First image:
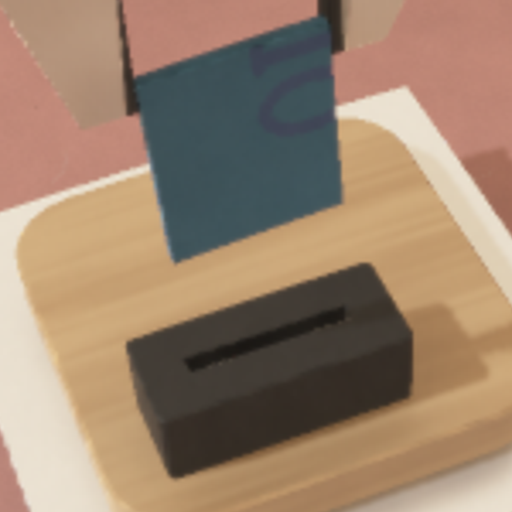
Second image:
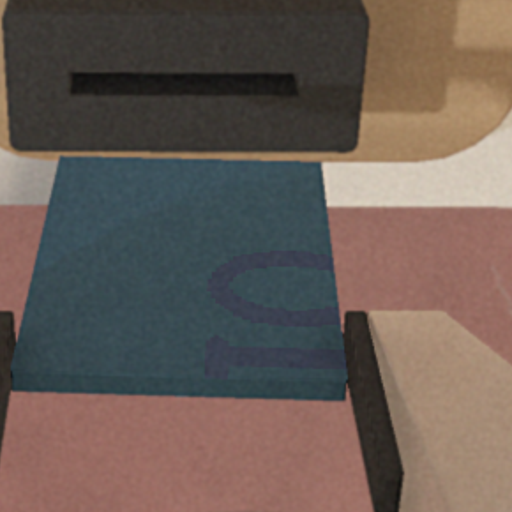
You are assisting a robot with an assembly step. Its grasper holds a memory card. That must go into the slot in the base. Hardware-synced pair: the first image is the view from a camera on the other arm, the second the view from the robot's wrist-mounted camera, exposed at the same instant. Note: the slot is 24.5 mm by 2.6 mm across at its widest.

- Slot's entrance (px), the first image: (268, 337)
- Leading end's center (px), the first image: (256, 229)
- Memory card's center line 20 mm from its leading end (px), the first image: (241, 121)
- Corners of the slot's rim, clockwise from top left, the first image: (184, 358), (344, 304), (351, 316), (190, 371)
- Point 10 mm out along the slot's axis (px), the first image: (264, 290)
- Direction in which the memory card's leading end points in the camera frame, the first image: [0.07, 0.49, 0.87]
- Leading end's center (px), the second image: (189, 167)
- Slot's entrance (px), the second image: (184, 85)
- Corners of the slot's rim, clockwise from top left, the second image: (69, 73), (300, 74), (298, 96), (70, 95)
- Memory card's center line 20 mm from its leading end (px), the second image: (183, 291)
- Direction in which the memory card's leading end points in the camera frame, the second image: [0.05, -0.55, 0.83]
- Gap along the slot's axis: 21 mm
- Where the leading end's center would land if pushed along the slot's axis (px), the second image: (185, 76)
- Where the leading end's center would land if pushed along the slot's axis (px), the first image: (266, 332)
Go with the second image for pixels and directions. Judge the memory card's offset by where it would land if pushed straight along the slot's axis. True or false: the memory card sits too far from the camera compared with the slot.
False
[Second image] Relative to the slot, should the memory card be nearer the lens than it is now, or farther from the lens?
Farther
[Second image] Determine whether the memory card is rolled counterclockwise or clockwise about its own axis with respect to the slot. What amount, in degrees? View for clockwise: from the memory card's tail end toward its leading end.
0°
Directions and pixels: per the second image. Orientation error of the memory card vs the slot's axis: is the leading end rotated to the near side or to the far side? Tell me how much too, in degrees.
2° to the near side
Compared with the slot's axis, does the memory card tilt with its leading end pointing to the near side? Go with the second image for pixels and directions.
Yes
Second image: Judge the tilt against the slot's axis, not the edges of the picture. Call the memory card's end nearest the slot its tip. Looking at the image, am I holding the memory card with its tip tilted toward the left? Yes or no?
No
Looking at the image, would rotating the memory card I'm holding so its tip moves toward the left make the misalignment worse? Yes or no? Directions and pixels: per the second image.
No
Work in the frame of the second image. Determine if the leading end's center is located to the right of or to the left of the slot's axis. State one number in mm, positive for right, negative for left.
0
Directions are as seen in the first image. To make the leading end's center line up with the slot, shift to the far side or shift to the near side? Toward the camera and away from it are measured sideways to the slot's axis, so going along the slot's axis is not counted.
Near side
